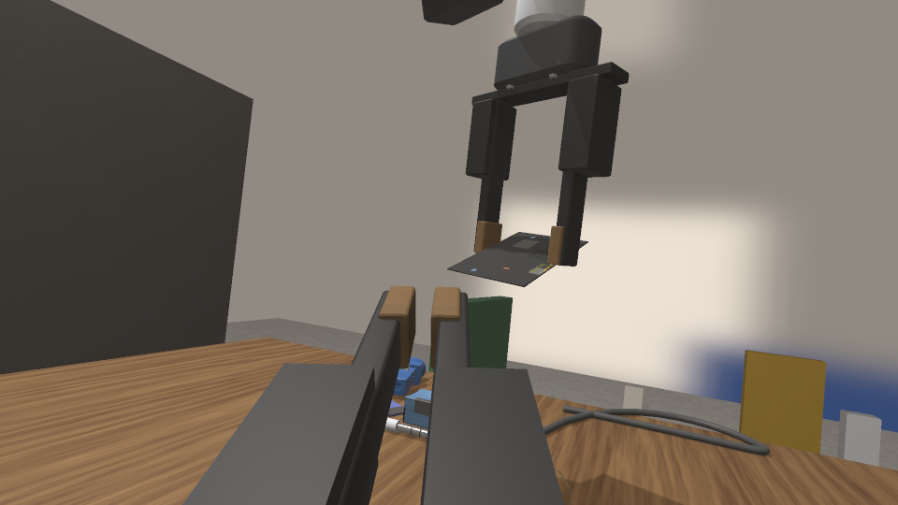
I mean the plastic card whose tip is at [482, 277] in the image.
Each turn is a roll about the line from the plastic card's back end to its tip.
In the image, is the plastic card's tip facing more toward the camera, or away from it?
toward

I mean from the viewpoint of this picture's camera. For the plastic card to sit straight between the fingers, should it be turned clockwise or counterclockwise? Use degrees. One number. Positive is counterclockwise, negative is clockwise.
6

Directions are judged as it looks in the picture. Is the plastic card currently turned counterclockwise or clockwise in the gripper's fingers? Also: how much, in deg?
6° clockwise

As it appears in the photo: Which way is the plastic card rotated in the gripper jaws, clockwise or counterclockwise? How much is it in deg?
6° clockwise

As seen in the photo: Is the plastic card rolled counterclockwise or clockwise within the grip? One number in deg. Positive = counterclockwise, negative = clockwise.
-6
